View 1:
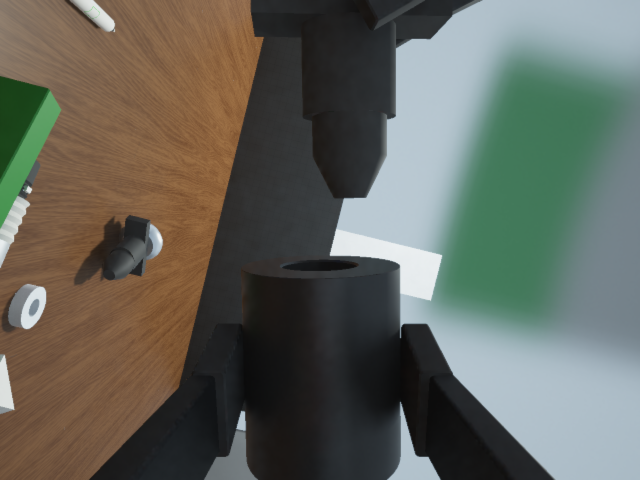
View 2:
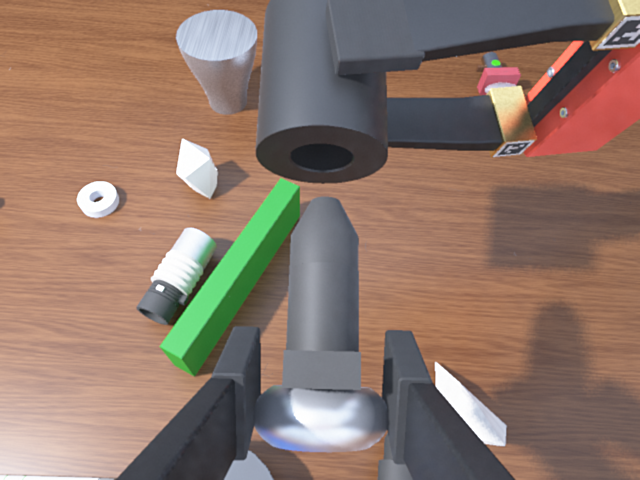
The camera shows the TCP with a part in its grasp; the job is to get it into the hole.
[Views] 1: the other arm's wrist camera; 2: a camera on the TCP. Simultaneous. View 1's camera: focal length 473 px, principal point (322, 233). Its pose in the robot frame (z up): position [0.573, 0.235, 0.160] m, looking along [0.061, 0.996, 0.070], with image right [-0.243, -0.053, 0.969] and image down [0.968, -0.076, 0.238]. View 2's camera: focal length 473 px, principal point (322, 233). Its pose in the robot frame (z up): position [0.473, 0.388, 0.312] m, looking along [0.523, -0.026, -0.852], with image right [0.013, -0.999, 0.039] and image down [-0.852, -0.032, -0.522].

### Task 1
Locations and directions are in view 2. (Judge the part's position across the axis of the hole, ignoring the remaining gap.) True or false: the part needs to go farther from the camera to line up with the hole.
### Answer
True

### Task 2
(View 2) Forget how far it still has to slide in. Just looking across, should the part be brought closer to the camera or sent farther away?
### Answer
farther away

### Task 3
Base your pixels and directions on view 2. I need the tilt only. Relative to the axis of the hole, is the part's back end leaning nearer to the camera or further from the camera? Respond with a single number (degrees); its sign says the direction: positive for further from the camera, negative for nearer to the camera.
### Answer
0
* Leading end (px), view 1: (350, 198)
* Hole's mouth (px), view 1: (319, 264)
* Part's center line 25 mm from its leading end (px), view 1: (349, 117)
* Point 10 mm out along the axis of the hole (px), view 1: (318, 233)
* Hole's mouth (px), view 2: (321, 158)
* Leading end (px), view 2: (325, 201)
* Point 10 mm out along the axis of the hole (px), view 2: (320, 183)
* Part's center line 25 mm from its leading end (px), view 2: (324, 271)
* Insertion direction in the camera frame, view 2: [0.02, -0.96, 0.29]
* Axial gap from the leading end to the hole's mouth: 21 mm
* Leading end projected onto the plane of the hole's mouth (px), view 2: (326, 147)
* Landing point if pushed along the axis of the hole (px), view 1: (350, 265)
